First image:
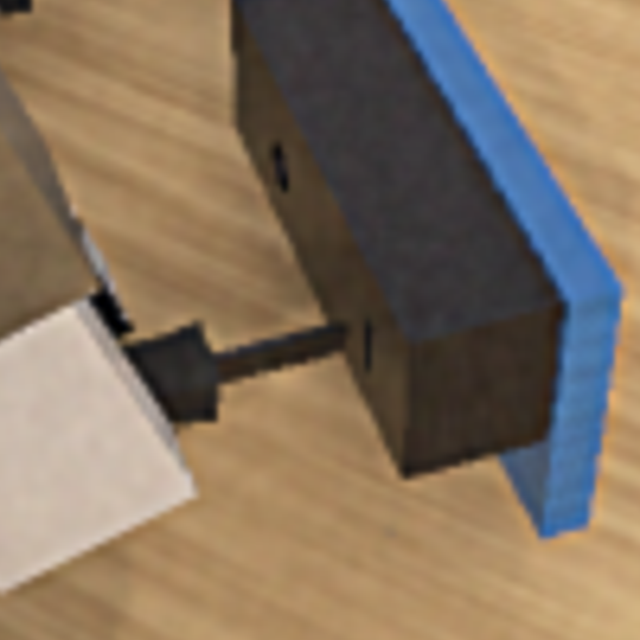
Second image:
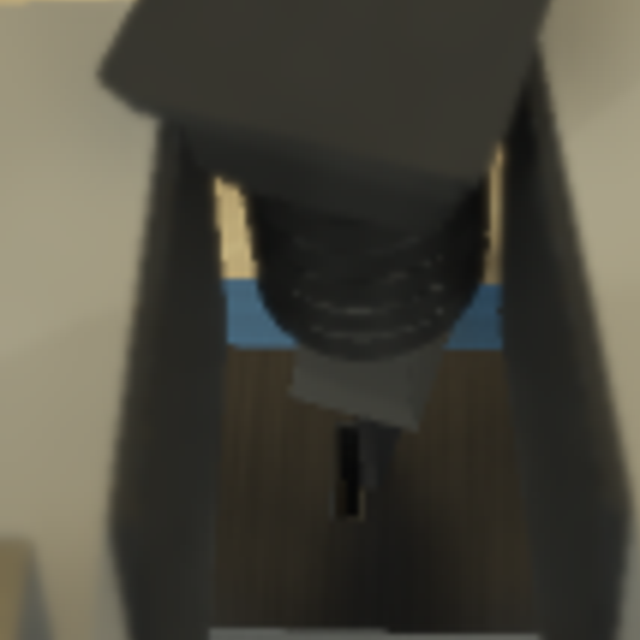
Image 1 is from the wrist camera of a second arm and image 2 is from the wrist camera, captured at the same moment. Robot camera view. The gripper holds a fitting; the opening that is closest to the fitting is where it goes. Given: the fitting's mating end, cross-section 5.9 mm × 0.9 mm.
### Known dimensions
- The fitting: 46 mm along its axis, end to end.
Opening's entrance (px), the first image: (368, 347)
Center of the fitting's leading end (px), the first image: (346, 336)
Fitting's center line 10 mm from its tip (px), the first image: (251, 360)
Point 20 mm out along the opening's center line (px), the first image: (174, 395)
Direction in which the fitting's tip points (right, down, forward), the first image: [0.94, -0.20, 0.26]
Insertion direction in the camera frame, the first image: [0.95, -0.20, 0.24]
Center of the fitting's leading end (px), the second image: (385, 457)
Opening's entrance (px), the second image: (348, 469)
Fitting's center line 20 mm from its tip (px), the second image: (374, 295)
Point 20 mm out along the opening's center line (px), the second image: (339, 307)
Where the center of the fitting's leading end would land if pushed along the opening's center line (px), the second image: (386, 468)
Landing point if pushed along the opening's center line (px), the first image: (360, 332)

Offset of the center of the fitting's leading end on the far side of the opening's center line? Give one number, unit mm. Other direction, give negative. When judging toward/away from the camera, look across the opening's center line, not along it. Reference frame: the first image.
1.6

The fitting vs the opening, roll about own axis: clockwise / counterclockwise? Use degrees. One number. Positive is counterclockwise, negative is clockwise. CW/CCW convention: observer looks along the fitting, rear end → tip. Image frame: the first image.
-17

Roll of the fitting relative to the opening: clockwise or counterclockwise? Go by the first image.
Clockwise

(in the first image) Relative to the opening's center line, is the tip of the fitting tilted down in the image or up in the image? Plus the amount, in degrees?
0°

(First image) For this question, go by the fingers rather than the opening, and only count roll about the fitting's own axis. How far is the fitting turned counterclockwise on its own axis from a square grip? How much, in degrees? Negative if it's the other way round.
-20

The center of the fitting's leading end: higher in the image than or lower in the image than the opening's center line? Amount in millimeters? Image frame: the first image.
1.7 mm higher

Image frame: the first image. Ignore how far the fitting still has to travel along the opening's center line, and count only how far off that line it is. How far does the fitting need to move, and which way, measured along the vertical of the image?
1.7 mm toward the bottom
